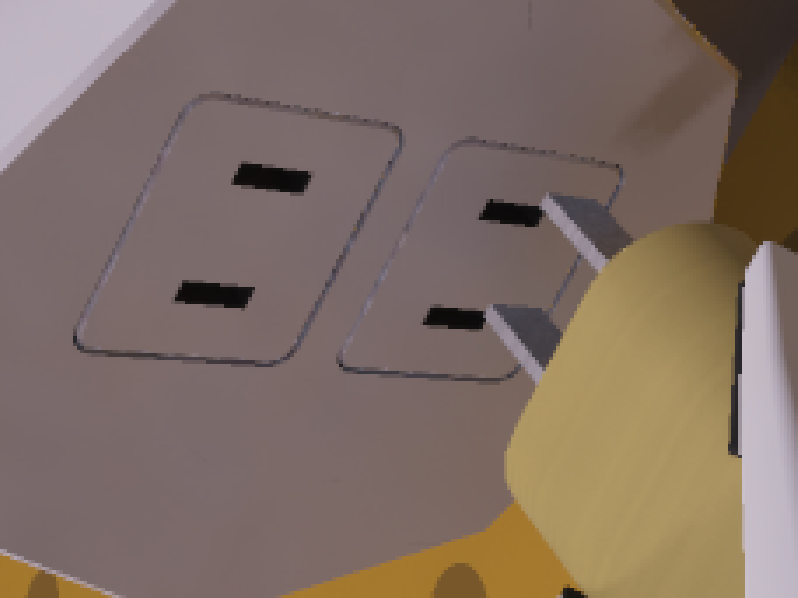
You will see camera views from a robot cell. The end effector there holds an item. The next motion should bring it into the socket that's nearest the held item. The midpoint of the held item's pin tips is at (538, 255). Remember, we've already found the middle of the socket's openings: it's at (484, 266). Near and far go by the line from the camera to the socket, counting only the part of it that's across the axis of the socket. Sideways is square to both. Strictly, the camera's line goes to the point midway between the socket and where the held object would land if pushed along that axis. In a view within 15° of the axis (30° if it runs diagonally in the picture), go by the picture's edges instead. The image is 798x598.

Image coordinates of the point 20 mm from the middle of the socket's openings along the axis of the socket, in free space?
(576, 395)
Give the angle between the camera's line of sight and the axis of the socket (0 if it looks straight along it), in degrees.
47
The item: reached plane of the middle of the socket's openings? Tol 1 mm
no
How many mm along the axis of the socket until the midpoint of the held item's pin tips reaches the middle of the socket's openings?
5 mm
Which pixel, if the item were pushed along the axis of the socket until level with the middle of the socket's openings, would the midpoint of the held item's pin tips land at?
(517, 227)
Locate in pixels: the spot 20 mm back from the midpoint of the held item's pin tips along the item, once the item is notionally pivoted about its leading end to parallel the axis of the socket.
(636, 386)
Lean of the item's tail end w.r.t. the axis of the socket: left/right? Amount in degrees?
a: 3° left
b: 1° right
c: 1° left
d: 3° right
d
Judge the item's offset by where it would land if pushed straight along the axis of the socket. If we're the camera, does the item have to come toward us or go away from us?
away from us
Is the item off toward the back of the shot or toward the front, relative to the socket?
Toward the front
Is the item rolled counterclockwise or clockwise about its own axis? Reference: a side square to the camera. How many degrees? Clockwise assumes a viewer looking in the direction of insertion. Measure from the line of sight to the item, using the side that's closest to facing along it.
32° counterclockwise
